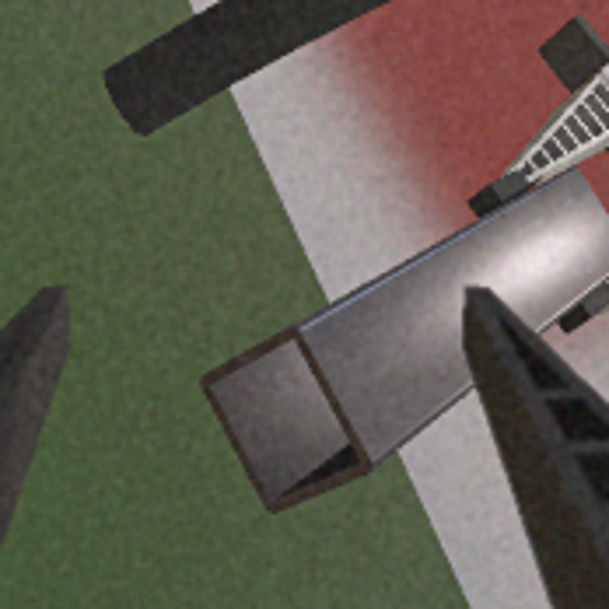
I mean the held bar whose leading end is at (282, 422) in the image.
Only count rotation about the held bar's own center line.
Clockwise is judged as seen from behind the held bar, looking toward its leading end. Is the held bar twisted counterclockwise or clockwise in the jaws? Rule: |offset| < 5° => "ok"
counterclockwise
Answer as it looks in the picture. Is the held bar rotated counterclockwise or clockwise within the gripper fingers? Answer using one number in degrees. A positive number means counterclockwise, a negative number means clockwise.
-8
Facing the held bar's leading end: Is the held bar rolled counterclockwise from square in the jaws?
no
